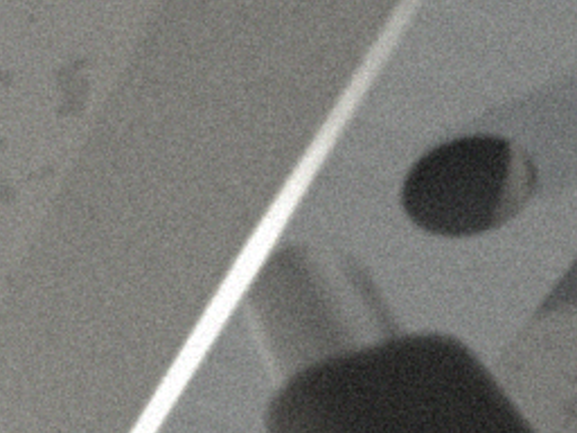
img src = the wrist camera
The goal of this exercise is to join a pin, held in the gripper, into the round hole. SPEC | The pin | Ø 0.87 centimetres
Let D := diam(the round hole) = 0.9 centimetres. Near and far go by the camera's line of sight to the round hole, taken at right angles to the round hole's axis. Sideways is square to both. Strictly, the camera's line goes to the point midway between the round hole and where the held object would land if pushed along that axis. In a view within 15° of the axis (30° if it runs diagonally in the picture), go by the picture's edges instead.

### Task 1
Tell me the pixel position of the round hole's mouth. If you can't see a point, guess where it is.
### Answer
[468, 187]

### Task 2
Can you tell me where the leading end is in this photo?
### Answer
[312, 300]

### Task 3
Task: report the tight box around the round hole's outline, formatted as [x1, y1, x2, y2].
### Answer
[400, 134, 536, 237]

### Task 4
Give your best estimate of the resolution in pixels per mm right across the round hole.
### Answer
15.5

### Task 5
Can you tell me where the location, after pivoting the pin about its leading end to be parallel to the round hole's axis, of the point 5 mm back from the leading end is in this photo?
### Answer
[337, 354]

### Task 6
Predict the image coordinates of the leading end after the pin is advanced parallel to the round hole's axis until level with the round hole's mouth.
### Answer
[280, 233]

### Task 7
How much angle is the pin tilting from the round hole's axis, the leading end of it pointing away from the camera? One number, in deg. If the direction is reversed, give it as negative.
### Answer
15

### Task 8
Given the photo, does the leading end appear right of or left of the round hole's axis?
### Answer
left

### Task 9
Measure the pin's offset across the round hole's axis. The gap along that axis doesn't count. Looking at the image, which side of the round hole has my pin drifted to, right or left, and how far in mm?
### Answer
Left, 12.5 mm
